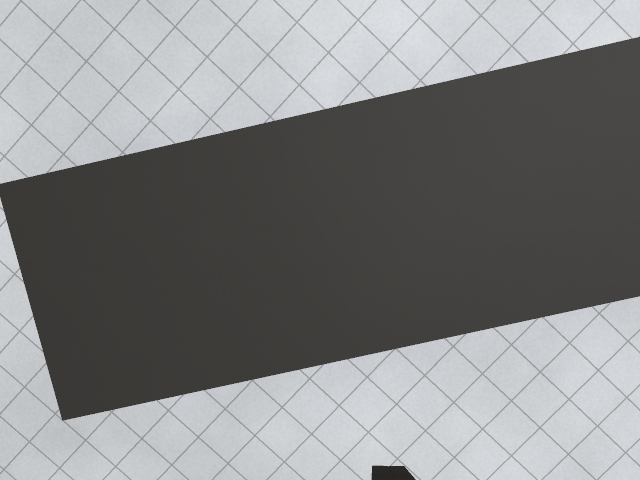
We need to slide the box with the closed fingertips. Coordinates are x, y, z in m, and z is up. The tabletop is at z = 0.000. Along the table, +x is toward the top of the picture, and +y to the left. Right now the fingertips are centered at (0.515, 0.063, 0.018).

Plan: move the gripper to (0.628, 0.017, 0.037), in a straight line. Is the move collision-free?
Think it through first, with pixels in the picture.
Path of the gripper's tip: (387, 477) to (625, 26)
Height above the table: 0.018 m to 0.037 m
Nothing is in the way.
Answer: Yes

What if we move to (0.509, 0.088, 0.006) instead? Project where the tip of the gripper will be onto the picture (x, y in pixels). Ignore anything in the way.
(299, 473)
